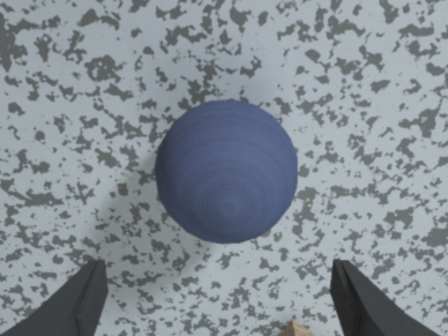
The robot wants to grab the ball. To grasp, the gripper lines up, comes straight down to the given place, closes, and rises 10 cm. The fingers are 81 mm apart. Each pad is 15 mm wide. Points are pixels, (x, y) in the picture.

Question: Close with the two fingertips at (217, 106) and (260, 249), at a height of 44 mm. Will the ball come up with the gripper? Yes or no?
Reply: Yes
